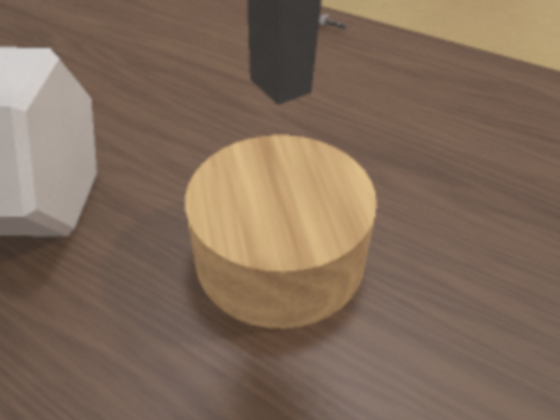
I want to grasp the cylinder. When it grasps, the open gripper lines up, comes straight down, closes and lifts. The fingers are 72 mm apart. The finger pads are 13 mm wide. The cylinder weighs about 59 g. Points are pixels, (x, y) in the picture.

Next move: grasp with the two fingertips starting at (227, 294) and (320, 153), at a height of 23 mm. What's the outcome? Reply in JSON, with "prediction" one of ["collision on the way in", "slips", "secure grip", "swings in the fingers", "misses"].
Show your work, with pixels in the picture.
Way in: clear.
The fingers overlap it by 8 mm from their tips.
Width at the pads: 62 mm
Once gripped, the pads press on it head-on.
Weight: about 59 g
Center of mass: (280, 225), 0 mm horizontally from the middle of where it's gripped
The pads can hold that.
Answer: {"prediction": "secure grip"}
